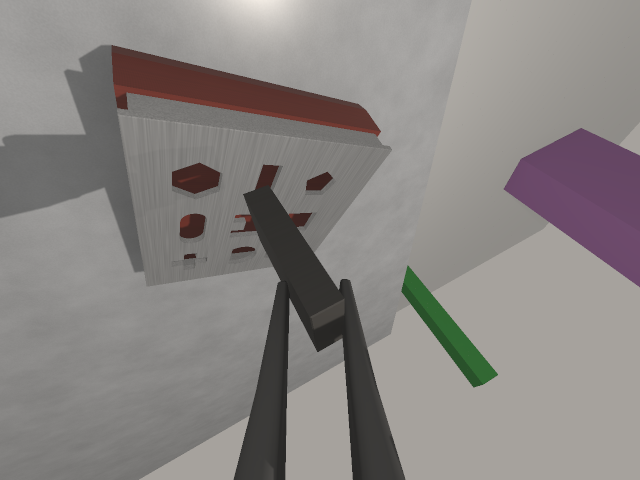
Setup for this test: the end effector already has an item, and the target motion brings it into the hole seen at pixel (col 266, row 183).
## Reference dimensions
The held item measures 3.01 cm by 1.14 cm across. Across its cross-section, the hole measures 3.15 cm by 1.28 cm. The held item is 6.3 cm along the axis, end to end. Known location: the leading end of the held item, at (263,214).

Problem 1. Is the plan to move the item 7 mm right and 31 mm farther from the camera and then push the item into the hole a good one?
Not yet. Tilt the item's back end 7.9 degrees left and 13.2 degrees farther from the camera, pivoting on its tip. Turn it 23.5 degrees clockwise, as seen from its back end. Then make that move, and slide it straight in.

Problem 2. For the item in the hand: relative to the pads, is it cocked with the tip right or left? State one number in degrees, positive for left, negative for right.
26.0

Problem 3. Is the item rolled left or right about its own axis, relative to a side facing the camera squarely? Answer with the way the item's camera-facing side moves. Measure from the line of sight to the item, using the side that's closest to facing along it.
right
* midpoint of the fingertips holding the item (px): (314,286)
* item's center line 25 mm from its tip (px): (284,250)
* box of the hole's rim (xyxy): [251, 164, 283, 200]
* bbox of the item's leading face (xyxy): [243, 185, 279, 239]
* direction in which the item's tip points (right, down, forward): [-0.47, -0.65, 0.59]
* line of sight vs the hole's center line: 49.9 degrees
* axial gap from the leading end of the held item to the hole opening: 42 mm
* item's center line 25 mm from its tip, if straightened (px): (279,260)
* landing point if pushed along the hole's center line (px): (241,151)
